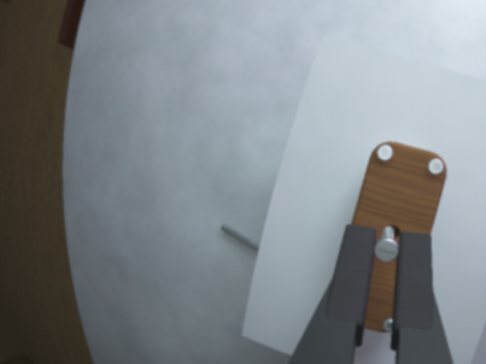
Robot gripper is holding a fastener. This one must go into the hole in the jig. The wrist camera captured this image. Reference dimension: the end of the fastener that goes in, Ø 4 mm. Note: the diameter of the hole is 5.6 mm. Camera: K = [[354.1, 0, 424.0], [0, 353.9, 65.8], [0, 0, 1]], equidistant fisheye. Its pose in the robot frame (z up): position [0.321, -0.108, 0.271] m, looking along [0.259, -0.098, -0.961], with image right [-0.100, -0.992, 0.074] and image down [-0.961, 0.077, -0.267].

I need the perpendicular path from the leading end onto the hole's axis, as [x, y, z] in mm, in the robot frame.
[-0.8, -1.4, 0.0]
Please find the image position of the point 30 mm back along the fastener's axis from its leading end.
[386, 250]
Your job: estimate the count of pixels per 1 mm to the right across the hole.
2.6
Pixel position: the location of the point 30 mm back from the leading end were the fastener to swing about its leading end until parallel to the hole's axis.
[386, 250]
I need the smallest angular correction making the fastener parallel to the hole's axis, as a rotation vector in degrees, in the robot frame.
[0, 0, 0]
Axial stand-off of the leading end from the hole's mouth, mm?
Can't tell exactly when looking along the axis: about 0 to 7 mm. A look from the side would help.
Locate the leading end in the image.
[388, 231]
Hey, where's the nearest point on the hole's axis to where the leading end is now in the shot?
[392, 233]
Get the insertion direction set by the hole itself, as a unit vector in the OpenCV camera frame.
[-0.07, 0.27, 0.96]
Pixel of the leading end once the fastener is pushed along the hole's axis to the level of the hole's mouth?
[388, 230]
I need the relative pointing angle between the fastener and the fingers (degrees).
32°
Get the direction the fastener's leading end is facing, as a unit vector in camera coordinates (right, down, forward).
[-0.08, 0.27, 0.96]
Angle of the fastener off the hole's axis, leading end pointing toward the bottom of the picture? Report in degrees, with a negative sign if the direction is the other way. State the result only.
0
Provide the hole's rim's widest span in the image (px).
14 px
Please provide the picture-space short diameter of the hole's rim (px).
13 px
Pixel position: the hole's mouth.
[392, 232]
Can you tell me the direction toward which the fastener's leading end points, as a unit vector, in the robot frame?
[0.00, 0.00, -1.00]
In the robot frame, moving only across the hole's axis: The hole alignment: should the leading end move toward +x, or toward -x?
-x
